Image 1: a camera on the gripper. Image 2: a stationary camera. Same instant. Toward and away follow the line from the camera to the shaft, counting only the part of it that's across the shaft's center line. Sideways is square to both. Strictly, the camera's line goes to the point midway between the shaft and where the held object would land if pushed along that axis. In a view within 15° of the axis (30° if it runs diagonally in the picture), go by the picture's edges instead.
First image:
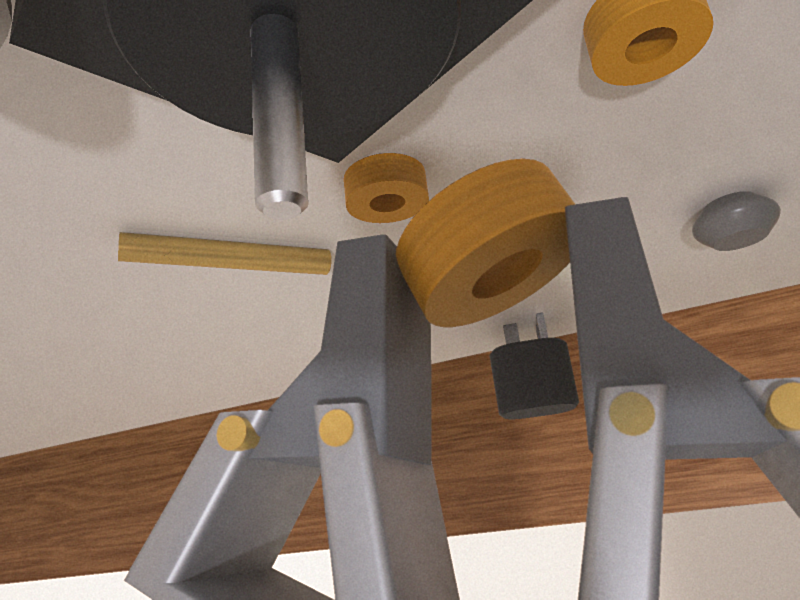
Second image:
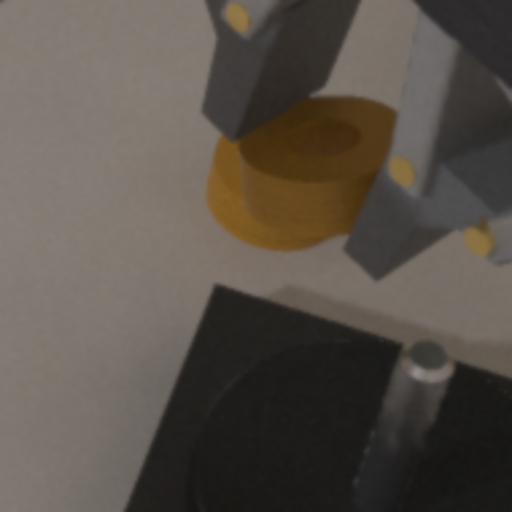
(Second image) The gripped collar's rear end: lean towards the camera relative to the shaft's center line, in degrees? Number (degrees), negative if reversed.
-11

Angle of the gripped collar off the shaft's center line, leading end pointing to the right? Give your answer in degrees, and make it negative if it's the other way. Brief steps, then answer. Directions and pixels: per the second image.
Leading end at (327, 192)
10 mm back along its center line: (323, 137)
If it were straight, that would be at (340, 148)
The difference has a component of 19.3 px to the left
At about 6.6 px/mm, that's 19.3 / 6.6 = 2.9 mm
Its rear end leans asin(2.9 / 10) = 17° that way, so its leading end points to the right
=> +17

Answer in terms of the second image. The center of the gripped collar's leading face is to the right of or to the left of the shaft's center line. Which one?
left

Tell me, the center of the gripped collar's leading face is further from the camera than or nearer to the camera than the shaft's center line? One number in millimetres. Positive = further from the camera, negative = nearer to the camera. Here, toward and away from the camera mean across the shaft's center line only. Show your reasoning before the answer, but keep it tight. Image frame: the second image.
The second image: leading end at (327, 192), shaft at (428, 355)
The first image: leading end at (474, 222), shaft at (282, 210)
Let g be the gap along the axis, d the offset away from the second image's camera, and s the offset to the right in the second image
s ≈ -22.3 mm
In the second image it looks 18.8 mm out along the axis: 0.67 g + 0.74 d + 0.03 s = 18.8
In the first image it looks 28.0 mm across the axis (right is positive): 0.86 d - 0.51 s = 28.0
Solving: g = 7.7 mm, d = 19.3 mm
=> +19.3
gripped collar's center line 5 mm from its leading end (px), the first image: (490, 248)
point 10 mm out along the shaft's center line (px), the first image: (284, 268)
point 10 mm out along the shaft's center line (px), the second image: (444, 313)
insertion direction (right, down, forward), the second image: [-0.06, 0.62, 0.78]
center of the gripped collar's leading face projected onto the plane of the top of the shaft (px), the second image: (317, 225)
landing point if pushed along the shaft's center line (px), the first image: (466, 178)

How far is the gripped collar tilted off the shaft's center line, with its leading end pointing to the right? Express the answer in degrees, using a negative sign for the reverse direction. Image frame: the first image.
-19

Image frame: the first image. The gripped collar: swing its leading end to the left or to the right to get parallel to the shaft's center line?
right
